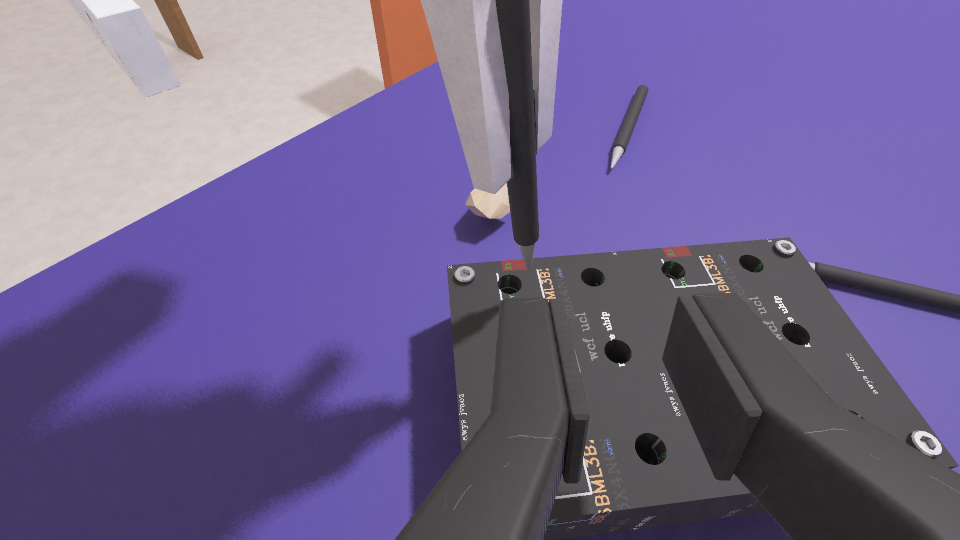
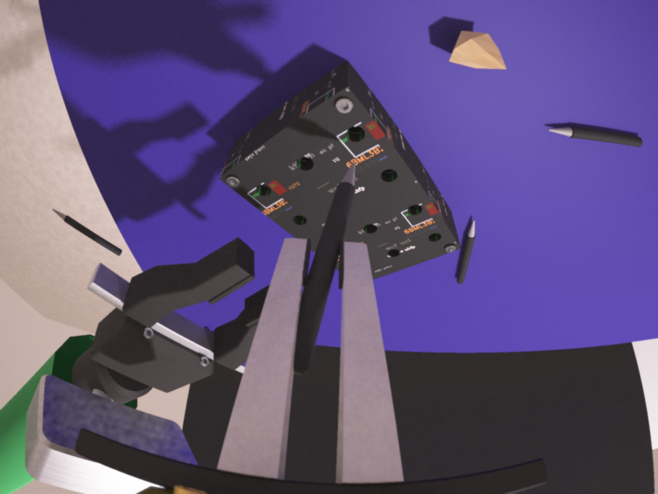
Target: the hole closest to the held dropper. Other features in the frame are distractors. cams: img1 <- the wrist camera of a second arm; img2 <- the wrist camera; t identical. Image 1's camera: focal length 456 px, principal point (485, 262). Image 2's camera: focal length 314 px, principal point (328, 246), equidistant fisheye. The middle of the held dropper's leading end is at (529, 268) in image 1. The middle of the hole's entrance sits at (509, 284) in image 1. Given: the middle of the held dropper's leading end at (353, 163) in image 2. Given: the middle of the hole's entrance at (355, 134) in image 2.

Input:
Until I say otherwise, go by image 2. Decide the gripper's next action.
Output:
Swing the held dropper's rear end 10° right and 4° to the far side, pivoting on its tip. Move the held dropper 1.1 mm right and 6.0 mm to the near side. Then slide it straight in.
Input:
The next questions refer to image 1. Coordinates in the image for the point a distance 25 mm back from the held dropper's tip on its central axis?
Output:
(524, 215)
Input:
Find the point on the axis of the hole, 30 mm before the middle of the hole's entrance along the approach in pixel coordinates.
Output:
(515, 216)
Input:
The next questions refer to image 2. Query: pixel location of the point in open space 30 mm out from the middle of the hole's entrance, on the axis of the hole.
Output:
(356, 182)
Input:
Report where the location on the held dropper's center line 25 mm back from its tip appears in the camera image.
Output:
(341, 205)
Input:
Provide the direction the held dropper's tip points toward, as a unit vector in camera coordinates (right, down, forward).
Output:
[0.22, -0.75, 0.63]
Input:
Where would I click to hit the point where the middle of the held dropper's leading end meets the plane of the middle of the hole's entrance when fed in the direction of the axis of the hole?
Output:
(353, 146)
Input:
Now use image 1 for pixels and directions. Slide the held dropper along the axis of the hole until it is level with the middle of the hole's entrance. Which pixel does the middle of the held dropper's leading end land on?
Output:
(525, 293)
